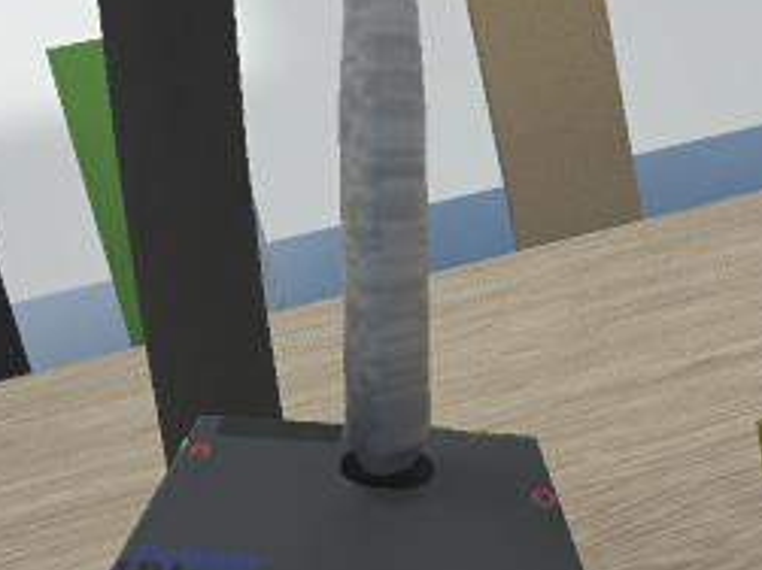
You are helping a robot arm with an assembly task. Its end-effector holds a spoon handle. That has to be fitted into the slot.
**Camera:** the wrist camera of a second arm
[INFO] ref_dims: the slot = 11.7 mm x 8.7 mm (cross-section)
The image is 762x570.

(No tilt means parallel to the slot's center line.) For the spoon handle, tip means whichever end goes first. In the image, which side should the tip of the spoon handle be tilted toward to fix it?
Left
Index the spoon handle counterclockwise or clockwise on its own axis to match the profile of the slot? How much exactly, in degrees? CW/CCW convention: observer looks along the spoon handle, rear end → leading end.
Clockwise, 30°
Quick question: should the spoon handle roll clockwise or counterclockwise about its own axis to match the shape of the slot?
Clockwise
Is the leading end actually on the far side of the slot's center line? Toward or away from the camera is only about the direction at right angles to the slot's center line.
No
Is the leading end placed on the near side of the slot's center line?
Yes
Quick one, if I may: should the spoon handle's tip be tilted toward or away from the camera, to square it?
Away
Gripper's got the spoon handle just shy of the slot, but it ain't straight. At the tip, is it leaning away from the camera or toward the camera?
Toward
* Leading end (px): [389, 463]
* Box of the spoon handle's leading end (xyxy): [363, 452, 414, 475]
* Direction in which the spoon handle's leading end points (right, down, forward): [0.01, 1.00, 0.04]
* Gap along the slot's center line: 2 mm
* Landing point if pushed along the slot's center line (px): [387, 481]
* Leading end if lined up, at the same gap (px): [389, 448]
